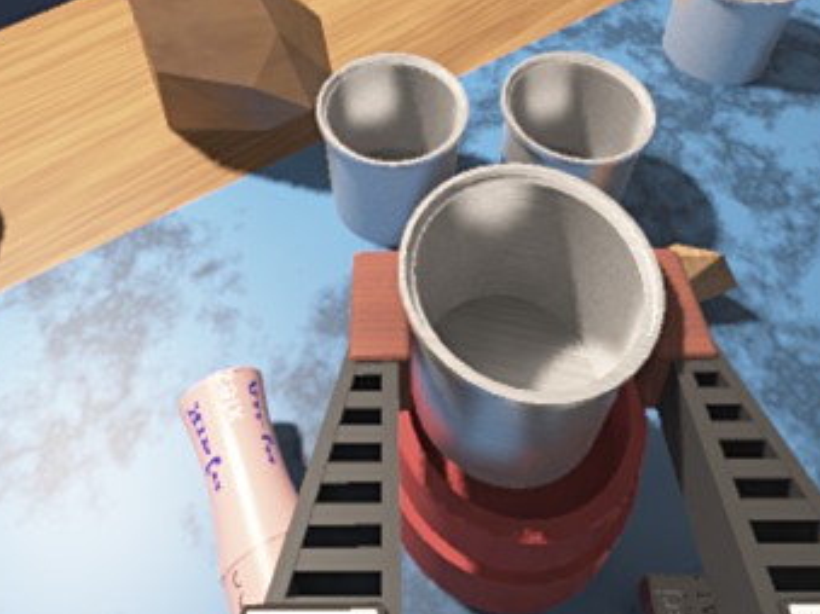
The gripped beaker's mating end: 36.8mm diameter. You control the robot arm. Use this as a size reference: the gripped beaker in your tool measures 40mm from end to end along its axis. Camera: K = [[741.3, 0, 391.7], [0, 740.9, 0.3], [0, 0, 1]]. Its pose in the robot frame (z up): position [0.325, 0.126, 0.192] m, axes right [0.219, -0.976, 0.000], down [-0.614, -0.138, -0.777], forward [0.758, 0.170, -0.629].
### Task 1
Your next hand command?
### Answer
It's lined up and straight, so push it straight in.

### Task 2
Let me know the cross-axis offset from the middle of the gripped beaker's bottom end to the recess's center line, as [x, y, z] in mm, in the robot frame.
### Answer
[0.7, -2.4, 0.0]

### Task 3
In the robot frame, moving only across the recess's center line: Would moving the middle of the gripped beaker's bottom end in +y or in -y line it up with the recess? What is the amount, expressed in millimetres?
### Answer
-y, 2.4 mm
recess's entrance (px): x=516, y=390
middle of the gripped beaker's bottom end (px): x=506, y=381
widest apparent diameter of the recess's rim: 243 px
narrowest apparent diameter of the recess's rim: 212 px
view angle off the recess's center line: 25 degrees
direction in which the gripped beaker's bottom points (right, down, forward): [0.01, 0.78, 0.63]
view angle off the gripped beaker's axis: 25 degrees
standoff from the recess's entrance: 4.5 mm
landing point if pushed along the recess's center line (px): x=503, y=391
